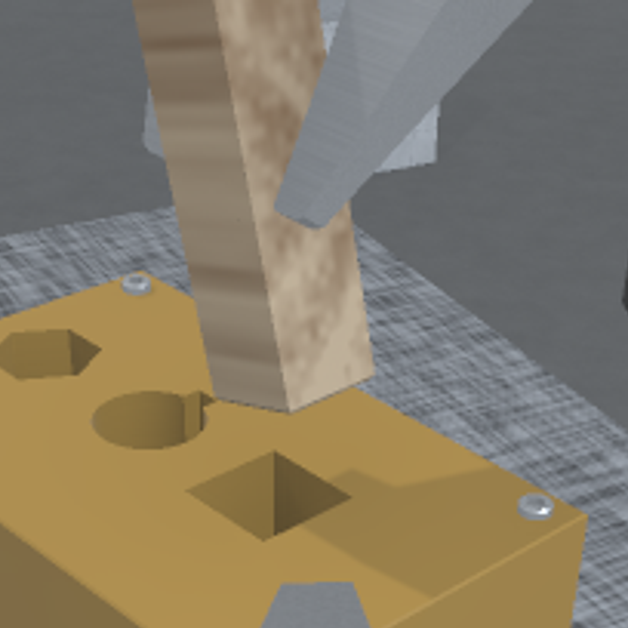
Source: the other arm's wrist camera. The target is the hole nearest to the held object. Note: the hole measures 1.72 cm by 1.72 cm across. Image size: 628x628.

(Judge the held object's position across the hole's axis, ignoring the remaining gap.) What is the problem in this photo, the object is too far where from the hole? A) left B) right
B

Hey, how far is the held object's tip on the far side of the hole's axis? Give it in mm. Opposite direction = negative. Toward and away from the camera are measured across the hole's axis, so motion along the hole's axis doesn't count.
3.3

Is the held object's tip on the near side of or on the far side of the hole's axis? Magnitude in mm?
Far side, 3.3 mm

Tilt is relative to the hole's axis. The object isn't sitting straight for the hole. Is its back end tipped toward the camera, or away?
Away

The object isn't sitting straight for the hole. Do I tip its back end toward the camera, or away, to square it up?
Toward

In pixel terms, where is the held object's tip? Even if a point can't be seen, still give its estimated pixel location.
(295, 390)

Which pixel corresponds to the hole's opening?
(268, 494)

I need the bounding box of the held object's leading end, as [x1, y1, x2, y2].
[222, 369, 368, 414]

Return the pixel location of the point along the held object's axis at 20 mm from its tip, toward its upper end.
(269, 245)

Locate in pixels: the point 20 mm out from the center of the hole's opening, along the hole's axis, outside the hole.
(268, 368)

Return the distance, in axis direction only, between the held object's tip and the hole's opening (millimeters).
14.8 mm

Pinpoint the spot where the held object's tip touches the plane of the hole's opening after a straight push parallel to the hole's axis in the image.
(294, 482)
